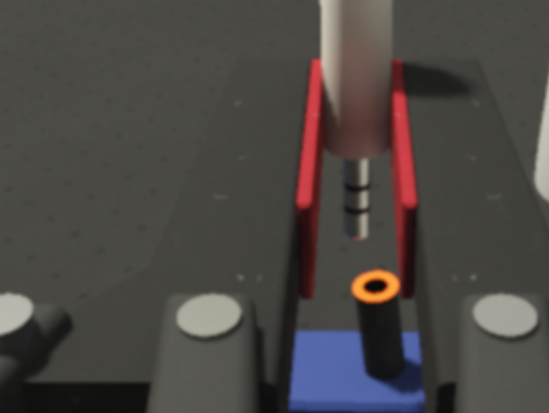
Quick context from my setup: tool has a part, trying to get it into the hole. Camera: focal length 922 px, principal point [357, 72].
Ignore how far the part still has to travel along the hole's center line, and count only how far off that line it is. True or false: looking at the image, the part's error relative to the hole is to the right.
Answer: False
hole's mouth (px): [375, 286]
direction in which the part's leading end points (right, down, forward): [0.00, 0.91, 0.41]
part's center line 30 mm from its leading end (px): [357, 28]
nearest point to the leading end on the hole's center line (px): [367, 217]
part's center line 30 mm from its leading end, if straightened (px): [332, 30]

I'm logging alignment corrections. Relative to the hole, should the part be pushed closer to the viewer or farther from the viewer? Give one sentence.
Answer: It should be pushed farther from the viewer.
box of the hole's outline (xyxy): [362, 278, 389, 295]
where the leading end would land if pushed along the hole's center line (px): [365, 305]
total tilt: 6 degrees
